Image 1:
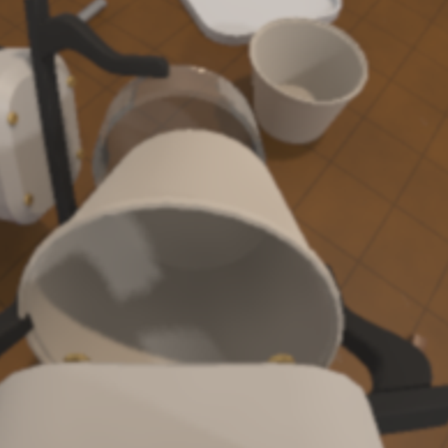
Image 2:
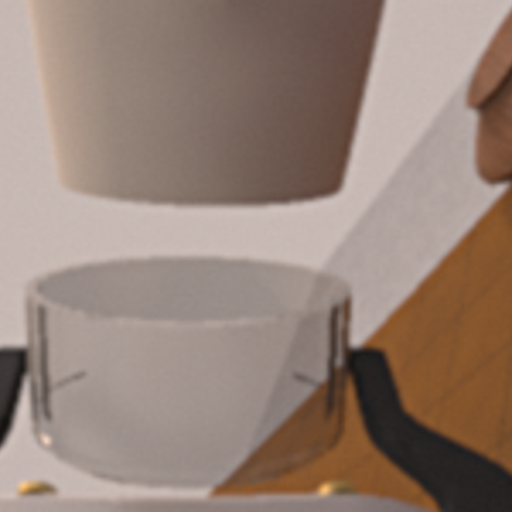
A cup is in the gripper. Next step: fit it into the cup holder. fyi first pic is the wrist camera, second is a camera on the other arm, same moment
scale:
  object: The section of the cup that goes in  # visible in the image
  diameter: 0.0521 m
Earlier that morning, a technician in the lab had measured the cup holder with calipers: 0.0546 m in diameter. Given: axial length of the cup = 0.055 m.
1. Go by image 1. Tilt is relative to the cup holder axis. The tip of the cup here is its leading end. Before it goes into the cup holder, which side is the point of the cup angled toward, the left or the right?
It's angled toward the right.
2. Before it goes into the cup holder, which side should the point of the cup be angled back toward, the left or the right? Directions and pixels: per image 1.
It should be angled back toward the left.
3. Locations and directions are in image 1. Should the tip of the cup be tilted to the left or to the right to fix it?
The tip should be tilted to the left.
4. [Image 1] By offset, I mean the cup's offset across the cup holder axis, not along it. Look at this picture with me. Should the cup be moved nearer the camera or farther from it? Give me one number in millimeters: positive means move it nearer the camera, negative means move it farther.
+2 mm
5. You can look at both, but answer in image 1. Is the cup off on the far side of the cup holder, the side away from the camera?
Yes
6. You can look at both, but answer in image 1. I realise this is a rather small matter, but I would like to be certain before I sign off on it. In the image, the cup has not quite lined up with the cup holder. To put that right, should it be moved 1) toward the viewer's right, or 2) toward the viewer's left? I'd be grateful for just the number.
2
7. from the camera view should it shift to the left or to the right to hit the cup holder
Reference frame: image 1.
to the left
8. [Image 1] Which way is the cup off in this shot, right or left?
It's off to the right.
